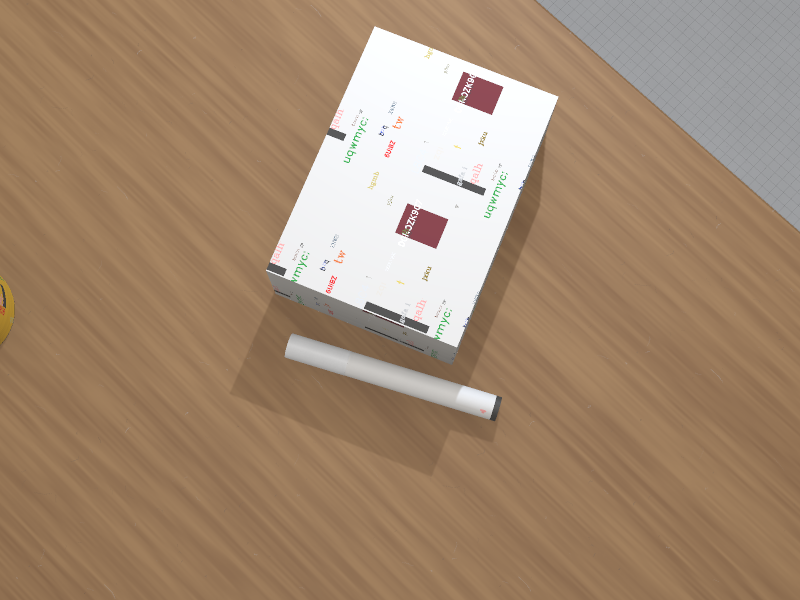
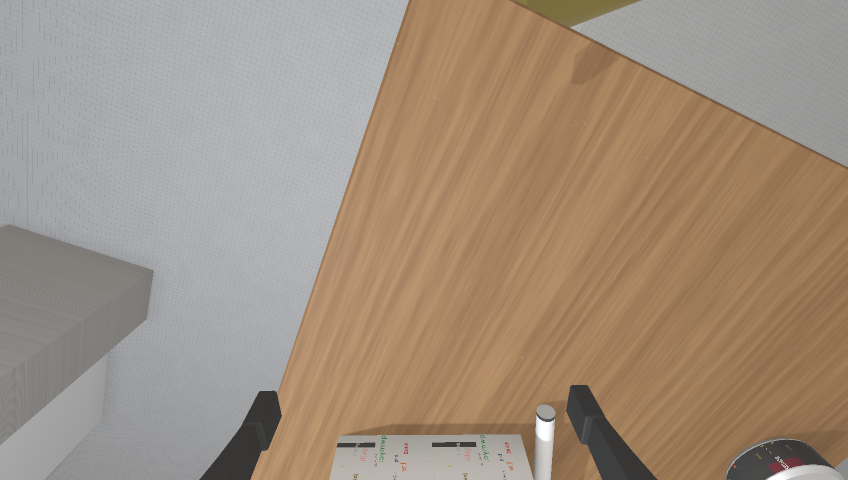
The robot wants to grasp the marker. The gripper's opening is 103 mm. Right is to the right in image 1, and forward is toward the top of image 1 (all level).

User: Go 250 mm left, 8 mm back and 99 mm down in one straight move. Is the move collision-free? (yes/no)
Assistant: no
